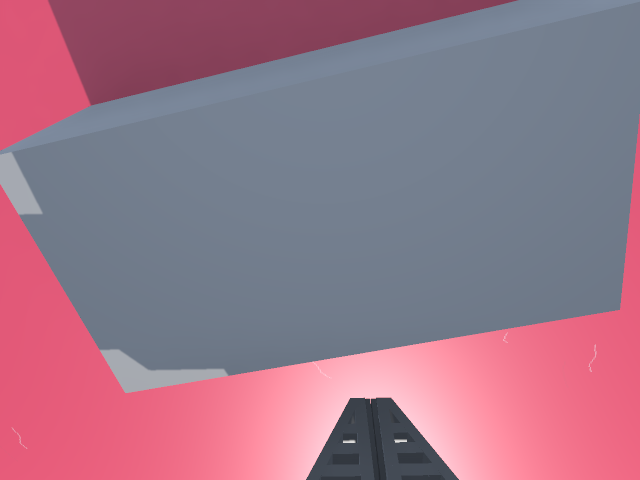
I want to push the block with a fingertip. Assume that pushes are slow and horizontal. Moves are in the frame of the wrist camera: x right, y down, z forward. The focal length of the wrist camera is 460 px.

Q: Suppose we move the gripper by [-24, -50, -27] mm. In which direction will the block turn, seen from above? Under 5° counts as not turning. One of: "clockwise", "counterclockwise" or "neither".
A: clockwise

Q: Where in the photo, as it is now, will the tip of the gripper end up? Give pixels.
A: [274, 216]

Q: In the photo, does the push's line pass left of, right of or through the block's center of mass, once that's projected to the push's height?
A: Left of it

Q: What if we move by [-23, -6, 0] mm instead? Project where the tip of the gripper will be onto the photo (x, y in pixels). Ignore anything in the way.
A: [286, 383]

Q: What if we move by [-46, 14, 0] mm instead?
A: [202, 455]

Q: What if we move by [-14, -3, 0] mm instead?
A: [318, 394]
